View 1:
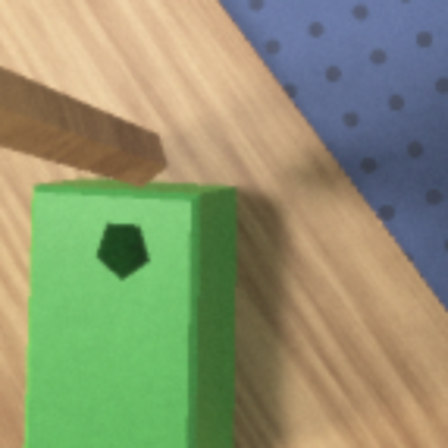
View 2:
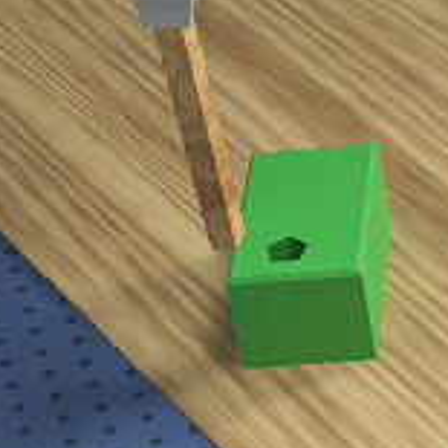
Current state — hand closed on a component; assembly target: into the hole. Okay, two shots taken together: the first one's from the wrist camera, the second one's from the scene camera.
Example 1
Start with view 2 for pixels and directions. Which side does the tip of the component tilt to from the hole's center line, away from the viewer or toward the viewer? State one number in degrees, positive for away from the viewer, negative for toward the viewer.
9
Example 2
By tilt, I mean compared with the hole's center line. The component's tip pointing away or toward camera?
away
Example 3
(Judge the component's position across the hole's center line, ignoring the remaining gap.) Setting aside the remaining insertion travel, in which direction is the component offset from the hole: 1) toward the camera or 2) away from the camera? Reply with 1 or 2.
1
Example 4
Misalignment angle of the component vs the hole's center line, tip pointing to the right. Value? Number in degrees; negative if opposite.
1
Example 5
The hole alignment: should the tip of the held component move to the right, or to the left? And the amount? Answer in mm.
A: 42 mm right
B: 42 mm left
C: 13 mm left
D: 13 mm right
D
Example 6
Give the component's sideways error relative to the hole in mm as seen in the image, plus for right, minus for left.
-13 mm
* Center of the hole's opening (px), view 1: (122, 249)
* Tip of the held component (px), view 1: (142, 158)
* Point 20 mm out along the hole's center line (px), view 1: (79, 263)
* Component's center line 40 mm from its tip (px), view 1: (38, 120)
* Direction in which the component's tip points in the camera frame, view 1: [0.37, 0.26, 0.89]
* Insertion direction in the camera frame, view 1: [0.37, 0.11, 0.92]
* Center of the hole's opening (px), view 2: (286, 250)
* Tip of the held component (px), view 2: (226, 237)
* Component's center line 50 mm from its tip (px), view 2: (184, 75)
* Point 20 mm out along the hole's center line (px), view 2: (273, 181)
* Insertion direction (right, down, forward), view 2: [0.10, 0.84, 0.53]
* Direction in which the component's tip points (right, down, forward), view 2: [0.09, 0.75, 0.65]
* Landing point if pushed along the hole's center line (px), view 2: (238, 297)
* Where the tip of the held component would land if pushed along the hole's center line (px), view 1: (175, 154)
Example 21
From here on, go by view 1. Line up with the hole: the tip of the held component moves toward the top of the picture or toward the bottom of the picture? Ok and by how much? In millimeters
Down, 14 mm
